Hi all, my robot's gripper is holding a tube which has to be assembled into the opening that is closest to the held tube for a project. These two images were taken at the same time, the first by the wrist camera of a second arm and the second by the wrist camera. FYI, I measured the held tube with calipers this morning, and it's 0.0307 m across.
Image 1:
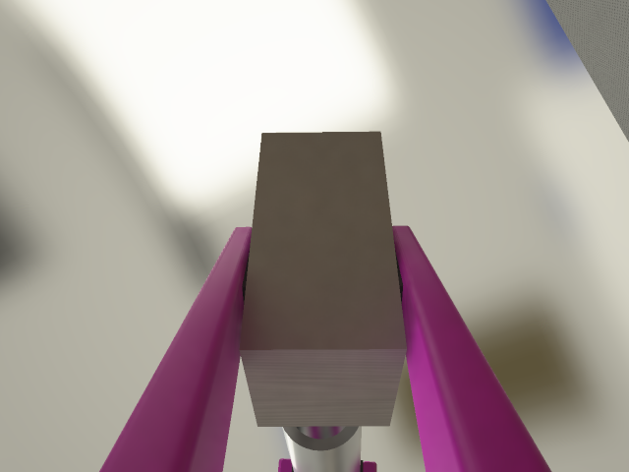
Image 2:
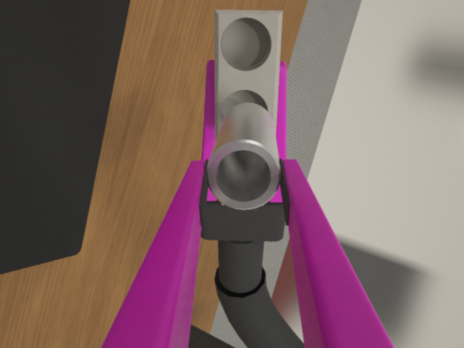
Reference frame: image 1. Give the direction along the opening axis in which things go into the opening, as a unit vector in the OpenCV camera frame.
[-0.02, -0.65, -0.76]
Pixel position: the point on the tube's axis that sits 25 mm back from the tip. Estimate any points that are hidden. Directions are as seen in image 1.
(323, 433)
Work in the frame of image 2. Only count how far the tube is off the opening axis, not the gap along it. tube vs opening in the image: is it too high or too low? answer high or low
low
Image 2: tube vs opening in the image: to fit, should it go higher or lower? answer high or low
high
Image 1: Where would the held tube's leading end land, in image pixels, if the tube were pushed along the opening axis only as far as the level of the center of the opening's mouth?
(320, 375)
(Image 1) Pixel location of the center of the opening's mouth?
(326, 368)
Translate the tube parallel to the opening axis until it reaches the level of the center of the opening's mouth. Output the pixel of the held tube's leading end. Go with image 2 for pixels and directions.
(247, 117)
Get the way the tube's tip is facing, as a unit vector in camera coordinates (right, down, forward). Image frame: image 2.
[0.06, -0.35, 0.94]
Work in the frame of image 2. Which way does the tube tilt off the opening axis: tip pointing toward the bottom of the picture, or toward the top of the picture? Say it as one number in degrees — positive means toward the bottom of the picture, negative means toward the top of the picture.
1
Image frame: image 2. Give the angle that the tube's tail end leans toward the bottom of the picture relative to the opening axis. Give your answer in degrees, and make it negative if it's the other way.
-1
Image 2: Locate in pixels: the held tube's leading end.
(247, 128)
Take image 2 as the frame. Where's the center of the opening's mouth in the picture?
(244, 114)
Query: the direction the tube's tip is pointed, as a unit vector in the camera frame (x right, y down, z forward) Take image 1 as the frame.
[-0.05, -0.64, -0.77]
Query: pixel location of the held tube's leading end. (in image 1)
(320, 408)
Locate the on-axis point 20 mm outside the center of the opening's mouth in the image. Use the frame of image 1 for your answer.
(326, 394)
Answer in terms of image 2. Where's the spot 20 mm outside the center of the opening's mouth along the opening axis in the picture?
(244, 121)
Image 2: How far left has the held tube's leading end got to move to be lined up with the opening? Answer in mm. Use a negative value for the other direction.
2
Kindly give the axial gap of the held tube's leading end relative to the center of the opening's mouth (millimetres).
26 mm
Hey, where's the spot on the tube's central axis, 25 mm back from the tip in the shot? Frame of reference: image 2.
(246, 139)
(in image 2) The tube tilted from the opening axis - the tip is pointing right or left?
Right
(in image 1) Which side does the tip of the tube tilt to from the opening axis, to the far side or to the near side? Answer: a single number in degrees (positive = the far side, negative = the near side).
-1
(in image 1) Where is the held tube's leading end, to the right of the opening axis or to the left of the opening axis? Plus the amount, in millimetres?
Left, 2 mm
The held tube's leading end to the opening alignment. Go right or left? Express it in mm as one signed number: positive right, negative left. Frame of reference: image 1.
2
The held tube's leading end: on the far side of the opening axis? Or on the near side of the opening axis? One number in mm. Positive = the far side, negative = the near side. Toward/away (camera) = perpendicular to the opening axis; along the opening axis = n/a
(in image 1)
-3
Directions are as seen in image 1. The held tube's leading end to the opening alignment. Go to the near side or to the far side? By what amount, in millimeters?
Far side, 3 mm
